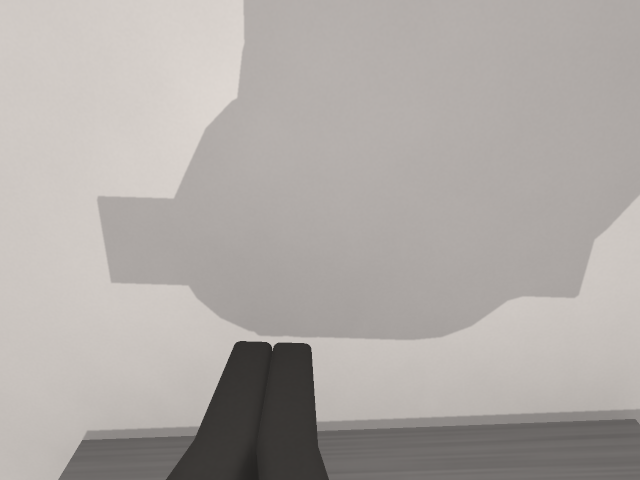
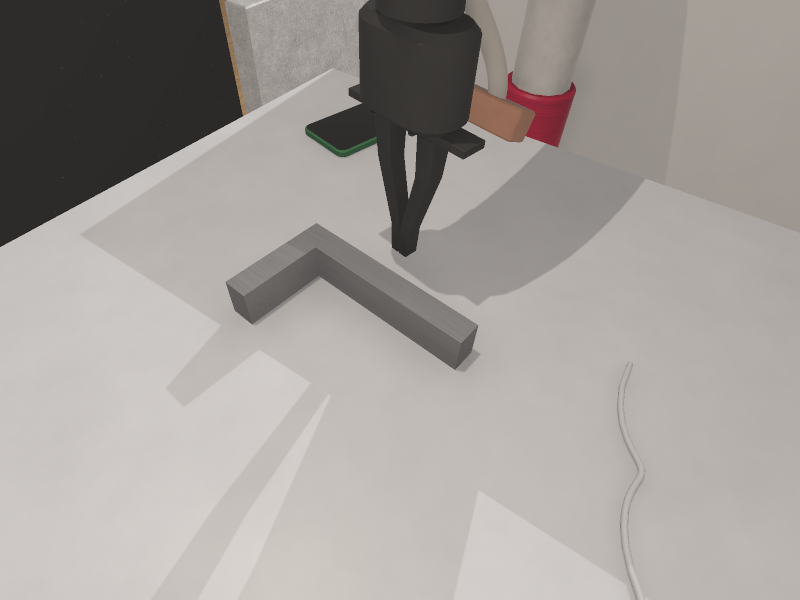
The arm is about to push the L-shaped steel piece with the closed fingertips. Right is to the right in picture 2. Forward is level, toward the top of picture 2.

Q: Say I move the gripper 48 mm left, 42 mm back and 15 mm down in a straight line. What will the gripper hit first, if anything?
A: The L-shaped steel piece
